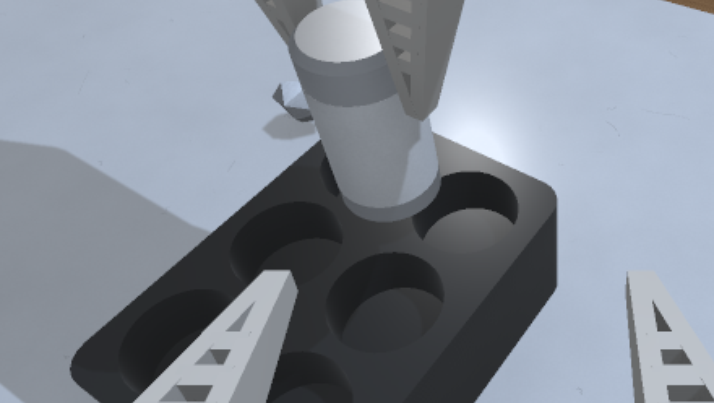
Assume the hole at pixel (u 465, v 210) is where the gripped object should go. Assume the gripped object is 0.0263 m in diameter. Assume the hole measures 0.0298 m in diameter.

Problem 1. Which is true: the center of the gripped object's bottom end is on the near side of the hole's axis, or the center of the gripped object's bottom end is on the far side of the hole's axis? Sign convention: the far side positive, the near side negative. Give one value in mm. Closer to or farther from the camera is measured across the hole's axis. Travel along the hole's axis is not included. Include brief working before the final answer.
Lower end at [393, 188], hole at [465, 210]
Gap along the axis ≈ 8.5 mm
Pushed straight in, it lands at [398, 208]
Its miss has a component of 15.5 px to the far side
Scale that way ≈ 2.71 px/mm
Offset = 15.5 / 2.71 = 5.7 mm
Final answer: 5.7
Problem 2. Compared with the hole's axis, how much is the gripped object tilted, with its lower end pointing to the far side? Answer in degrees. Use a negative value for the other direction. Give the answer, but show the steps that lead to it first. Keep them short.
Lower end at [393, 188]
50 mm back along its center line: [349, 33]
If it were straight, that would be at [349, 33]
The difference has a component of 0.0 px to the near side
At about 2.76 px/mm, that's 0.0 / 2.76 = 0.0 mm
Its top leans asin(0.0 / 50) = 0° that way
Final answer: 0
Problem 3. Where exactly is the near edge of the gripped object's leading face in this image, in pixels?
[398, 219]
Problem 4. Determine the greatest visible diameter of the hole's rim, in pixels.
107 px
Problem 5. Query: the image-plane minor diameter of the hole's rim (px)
81 px
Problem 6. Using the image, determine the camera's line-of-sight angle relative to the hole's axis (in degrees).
40°
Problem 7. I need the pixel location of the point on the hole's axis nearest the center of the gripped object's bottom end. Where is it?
[461, 190]
